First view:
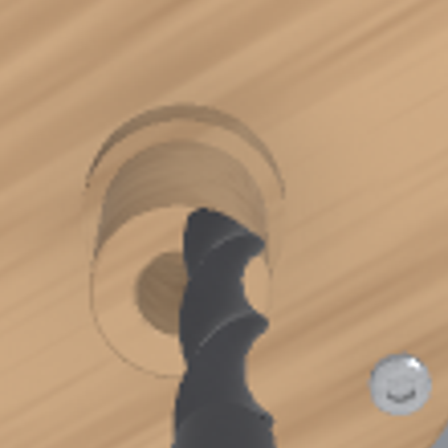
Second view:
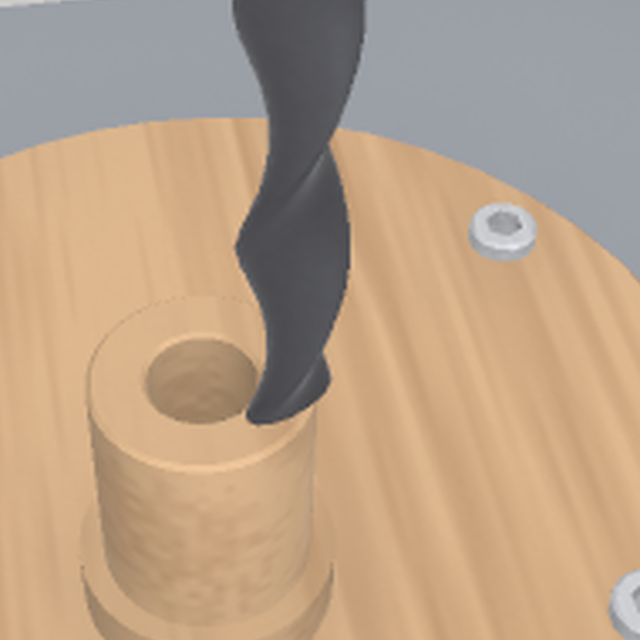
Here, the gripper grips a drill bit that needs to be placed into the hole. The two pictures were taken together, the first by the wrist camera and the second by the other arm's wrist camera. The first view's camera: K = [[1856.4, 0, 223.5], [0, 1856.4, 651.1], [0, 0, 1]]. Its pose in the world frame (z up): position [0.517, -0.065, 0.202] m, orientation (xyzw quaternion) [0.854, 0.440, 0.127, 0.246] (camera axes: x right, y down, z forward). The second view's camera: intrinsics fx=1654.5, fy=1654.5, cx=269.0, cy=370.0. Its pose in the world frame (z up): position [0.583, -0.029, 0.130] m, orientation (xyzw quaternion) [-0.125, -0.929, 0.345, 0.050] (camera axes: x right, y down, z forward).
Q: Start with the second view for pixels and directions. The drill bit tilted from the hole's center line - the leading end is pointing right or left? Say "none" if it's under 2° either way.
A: none

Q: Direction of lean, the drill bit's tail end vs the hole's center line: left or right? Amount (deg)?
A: 0°

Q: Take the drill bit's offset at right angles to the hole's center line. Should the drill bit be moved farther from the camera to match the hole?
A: Yes

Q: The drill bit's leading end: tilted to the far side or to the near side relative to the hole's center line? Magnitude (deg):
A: 0°
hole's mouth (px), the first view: [179, 296]
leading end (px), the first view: [223, 233]
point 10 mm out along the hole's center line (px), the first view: [177, 338]
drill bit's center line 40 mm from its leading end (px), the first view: [223, 429]
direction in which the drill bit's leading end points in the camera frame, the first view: [0.00, -0.53, 0.85]
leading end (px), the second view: [288, 396]
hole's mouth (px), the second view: [201, 376]
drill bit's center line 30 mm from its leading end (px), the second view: [298, 37]
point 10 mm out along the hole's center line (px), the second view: [198, 281]
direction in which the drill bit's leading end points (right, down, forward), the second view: [-0.01, 0.65, 0.76]
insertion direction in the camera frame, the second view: [-0.01, 0.65, 0.76]
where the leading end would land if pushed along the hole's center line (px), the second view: [287, 449]
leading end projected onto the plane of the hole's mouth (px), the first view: [223, 211]
